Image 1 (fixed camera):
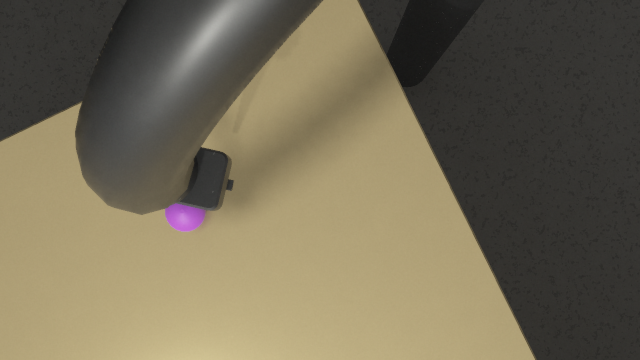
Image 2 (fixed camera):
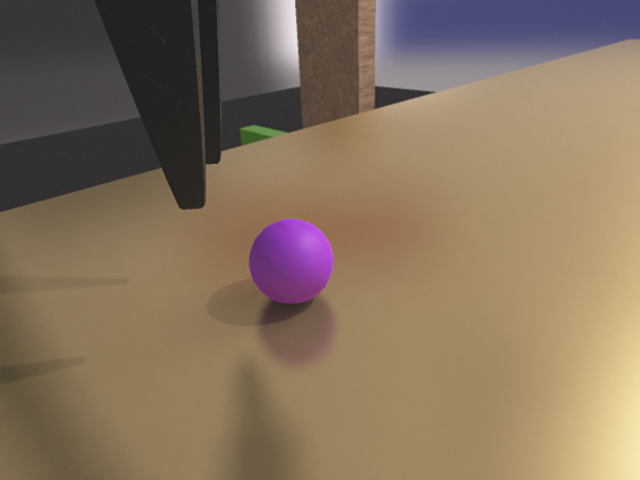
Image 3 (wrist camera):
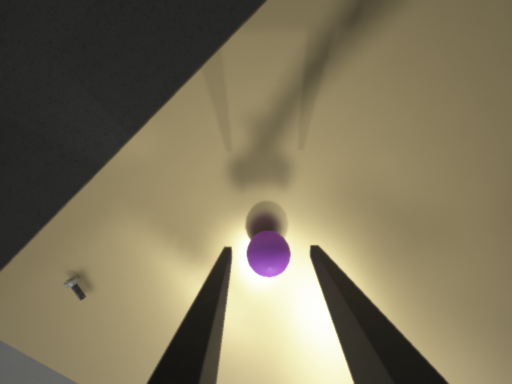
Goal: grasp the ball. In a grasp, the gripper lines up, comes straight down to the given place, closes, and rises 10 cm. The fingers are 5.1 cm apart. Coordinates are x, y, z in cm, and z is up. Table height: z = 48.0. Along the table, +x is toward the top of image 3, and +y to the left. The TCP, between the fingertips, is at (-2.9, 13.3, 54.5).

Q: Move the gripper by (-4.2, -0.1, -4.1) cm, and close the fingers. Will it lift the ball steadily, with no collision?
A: Yes.

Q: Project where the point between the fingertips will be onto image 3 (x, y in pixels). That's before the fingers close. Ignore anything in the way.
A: (267, 262)
